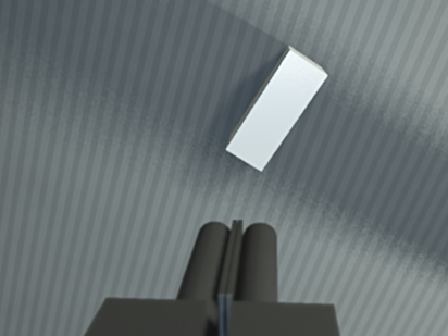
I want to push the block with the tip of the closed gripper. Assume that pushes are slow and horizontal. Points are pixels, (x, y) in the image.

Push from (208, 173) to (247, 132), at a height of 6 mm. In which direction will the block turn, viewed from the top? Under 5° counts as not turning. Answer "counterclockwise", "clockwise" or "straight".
straight
